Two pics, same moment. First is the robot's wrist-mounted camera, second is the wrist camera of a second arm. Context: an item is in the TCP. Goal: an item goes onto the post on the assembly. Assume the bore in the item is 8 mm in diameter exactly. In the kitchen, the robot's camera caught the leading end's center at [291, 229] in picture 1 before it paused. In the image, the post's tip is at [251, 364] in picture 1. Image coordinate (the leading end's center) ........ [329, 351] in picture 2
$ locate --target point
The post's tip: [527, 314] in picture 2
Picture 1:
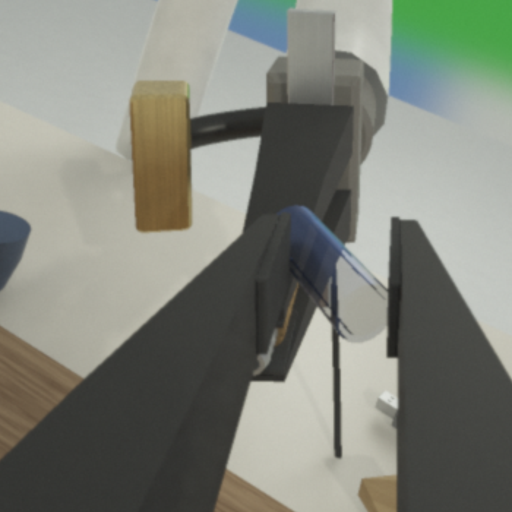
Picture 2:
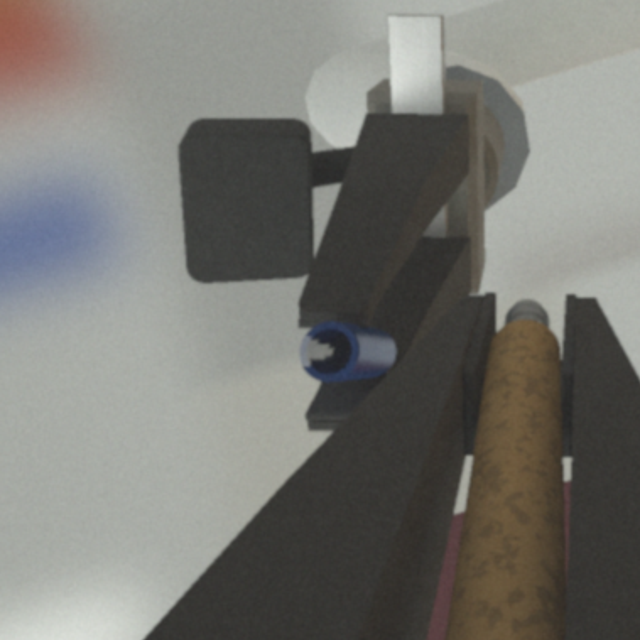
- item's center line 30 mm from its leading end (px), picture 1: [353, 300]
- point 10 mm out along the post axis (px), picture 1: [241, 393]
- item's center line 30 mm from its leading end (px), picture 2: [366, 352]
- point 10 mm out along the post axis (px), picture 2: [529, 290]
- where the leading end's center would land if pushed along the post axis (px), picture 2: [322, 364]
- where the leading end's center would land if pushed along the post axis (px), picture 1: [294, 220]
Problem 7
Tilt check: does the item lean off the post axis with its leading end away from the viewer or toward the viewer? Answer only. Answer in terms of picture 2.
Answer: toward
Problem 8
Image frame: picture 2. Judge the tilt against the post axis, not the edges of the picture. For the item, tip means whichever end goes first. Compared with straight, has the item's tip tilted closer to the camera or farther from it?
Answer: Closer to the camera.
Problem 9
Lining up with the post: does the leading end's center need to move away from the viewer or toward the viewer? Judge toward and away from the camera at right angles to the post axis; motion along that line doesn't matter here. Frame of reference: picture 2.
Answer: toward
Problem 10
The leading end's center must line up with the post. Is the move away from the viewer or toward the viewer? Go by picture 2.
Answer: toward
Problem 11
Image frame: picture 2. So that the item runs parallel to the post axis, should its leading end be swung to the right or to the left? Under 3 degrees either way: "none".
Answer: right
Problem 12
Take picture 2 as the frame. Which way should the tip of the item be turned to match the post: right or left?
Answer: Right
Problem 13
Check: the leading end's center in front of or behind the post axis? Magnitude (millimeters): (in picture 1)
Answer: in front, 36.5 mm
